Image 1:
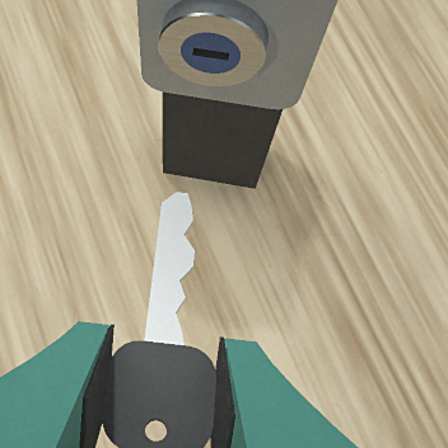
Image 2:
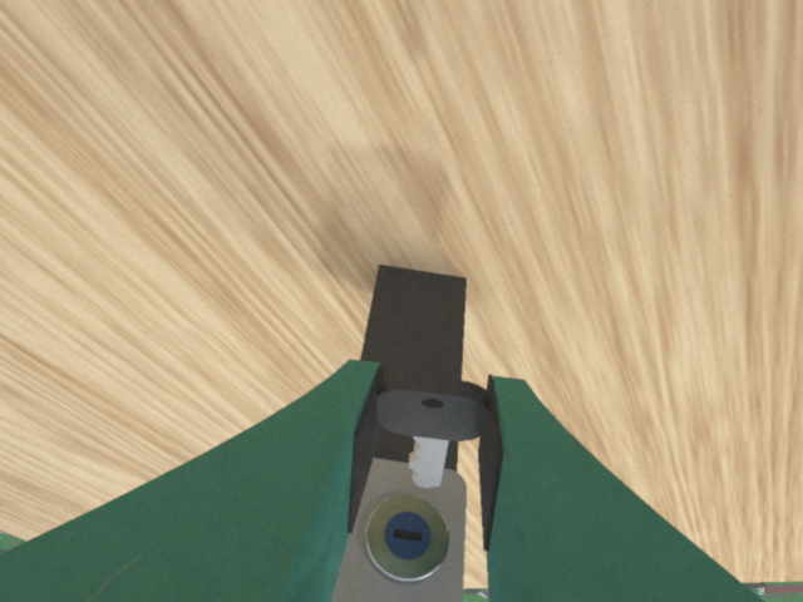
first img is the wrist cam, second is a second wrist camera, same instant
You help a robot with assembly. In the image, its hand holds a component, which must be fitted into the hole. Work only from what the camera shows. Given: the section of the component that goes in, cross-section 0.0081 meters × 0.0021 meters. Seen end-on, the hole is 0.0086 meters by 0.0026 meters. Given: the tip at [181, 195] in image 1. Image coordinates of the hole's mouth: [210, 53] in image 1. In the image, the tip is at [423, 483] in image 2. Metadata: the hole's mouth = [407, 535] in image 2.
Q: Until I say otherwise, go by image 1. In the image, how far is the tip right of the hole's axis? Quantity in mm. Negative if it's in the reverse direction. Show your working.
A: Tip at [181, 195], hole at [210, 53]
Gap along the axis ≈ 36.1 mm
Pushed straight in, it lands at [210, 56]
Its miss has a component of 0.9 px right
Scale that way ≈ 4.31 px/mm
Offset = 0.9 / 4.31 = 0.2 mm
=> 0.2
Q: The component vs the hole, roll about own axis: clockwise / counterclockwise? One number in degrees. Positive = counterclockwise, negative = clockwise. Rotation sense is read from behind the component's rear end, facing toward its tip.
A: -1
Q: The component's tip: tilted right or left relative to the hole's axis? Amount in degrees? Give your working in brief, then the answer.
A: Tip at [181, 195]
50 mm back along its center line: [155, 432]
If it were straight, that would be at [132, 430]
The difference has a component of 22.6 px right
At about 5.4 px/mm, that's 22.6 / 5.4 = 4.2 mm
Its rear end leans asin(4.2 / 50) = 5° that way, so its tip points left
=> 5° left
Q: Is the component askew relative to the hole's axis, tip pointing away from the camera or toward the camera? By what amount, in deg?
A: 7° away
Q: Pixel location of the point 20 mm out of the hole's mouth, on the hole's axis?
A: [194, 128]
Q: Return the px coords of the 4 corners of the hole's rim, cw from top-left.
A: [192, 47], [229, 52], [228, 60], [191, 54]
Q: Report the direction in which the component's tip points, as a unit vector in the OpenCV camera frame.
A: [0.12, -0.91, 0.39]
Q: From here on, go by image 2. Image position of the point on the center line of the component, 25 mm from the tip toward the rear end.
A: [427, 446]
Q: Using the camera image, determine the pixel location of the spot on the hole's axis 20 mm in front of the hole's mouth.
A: [416, 510]
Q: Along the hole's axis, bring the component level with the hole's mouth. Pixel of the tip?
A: [407, 532]
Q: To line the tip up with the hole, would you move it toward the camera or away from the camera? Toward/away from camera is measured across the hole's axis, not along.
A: toward
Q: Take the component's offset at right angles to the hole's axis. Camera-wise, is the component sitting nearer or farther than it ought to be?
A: farther
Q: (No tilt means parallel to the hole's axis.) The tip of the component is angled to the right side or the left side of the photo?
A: It is angled to the right side.
